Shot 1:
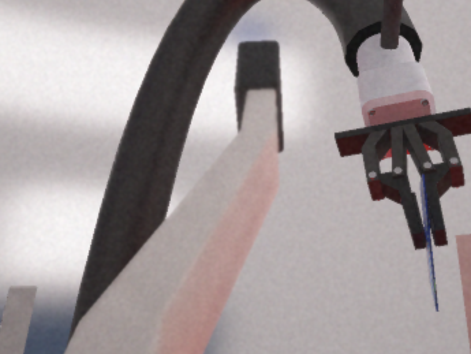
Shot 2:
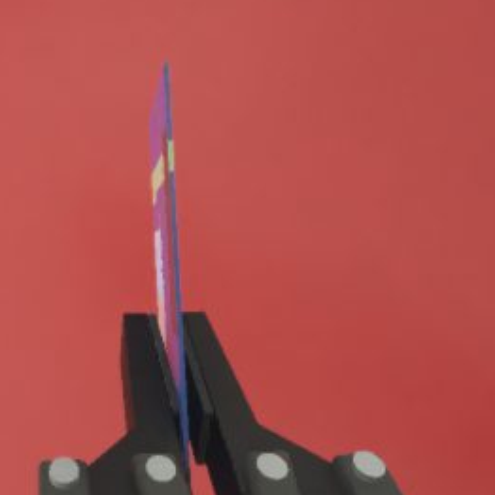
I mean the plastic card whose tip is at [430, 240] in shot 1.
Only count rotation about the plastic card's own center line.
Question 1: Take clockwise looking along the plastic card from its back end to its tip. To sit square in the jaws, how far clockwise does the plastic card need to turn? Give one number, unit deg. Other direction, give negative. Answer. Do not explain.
8

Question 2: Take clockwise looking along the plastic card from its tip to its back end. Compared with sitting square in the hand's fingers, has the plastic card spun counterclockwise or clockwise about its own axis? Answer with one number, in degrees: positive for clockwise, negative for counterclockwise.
8

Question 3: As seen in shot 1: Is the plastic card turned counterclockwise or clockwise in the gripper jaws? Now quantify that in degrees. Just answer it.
8° clockwise
